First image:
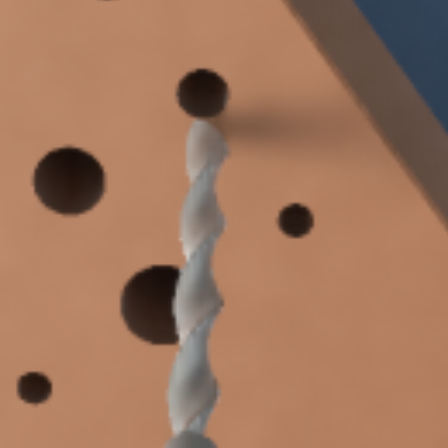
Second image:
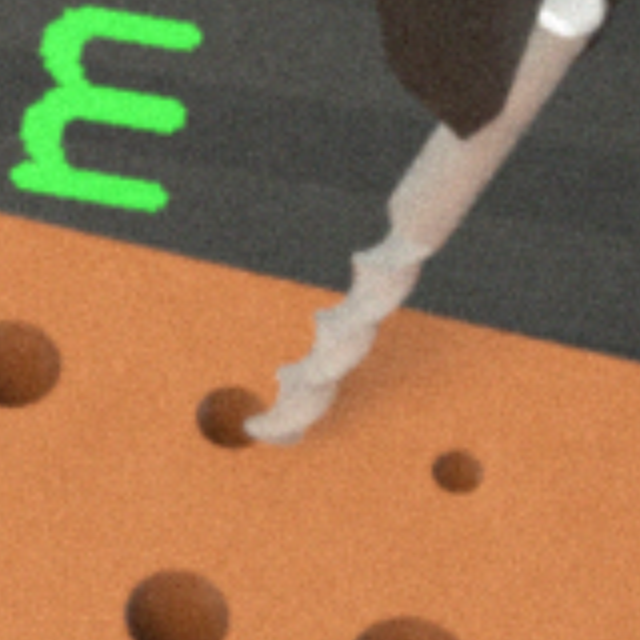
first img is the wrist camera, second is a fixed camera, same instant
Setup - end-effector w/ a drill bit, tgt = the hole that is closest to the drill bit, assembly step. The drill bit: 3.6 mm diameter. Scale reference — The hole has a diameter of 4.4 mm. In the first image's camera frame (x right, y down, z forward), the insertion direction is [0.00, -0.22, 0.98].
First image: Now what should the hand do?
Tilt the drill bit's rear end 2.8° left and 15.1° to the near side, pivoting on its leading end. Move the drill bit 1.0 mm left and 2.8 mm to the near side. Then push it straight in.
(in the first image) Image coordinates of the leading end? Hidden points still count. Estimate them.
(208, 134)
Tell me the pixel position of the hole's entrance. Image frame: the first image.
(202, 94)
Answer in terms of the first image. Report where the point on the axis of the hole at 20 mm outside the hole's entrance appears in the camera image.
(188, 188)
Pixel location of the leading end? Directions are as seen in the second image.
(273, 431)
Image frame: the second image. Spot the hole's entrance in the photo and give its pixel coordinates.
(232, 417)
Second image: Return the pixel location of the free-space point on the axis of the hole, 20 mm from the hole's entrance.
(243, 233)
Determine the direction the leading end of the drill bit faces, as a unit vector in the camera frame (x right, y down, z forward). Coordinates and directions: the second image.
[-0.15, 0.50, 0.86]
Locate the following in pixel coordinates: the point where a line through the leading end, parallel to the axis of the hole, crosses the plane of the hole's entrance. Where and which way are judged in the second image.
(272, 444)
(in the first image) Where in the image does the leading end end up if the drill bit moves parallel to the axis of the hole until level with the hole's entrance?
(209, 127)
